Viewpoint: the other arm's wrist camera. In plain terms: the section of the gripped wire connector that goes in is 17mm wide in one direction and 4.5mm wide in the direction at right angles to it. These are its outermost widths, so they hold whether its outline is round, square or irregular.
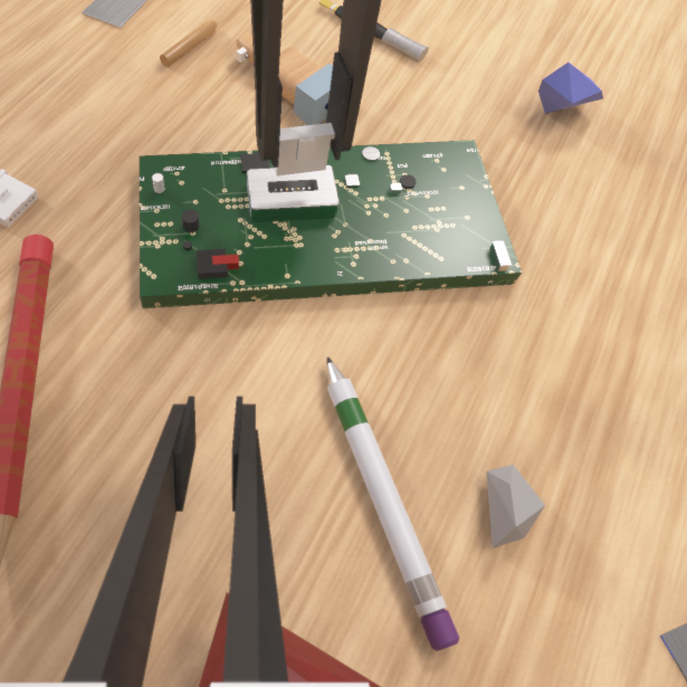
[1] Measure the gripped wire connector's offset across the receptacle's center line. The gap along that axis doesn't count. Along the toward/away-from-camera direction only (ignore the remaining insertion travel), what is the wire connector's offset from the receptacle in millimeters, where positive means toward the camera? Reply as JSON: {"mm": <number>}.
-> {"mm": 1.7}
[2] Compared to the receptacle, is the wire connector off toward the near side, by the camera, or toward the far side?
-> Toward the near side, 1.7 mm.
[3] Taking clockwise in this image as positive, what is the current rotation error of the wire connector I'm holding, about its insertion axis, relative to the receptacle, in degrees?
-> -5.3°
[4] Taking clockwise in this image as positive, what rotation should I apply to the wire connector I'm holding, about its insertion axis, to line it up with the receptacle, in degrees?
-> +5.3°
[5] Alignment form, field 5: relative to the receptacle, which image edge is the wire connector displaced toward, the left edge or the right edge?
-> Right edge
